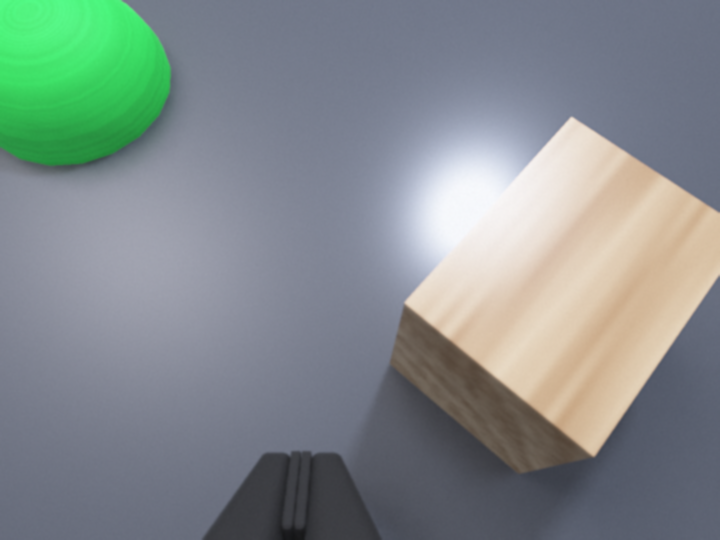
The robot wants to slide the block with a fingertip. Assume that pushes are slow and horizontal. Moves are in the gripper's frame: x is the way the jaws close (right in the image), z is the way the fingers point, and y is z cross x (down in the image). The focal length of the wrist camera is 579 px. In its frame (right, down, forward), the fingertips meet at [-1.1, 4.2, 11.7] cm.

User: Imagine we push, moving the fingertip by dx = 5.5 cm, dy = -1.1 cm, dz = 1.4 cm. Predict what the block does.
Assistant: It slides, and turns counterclockwise by about 30° (seen from above).
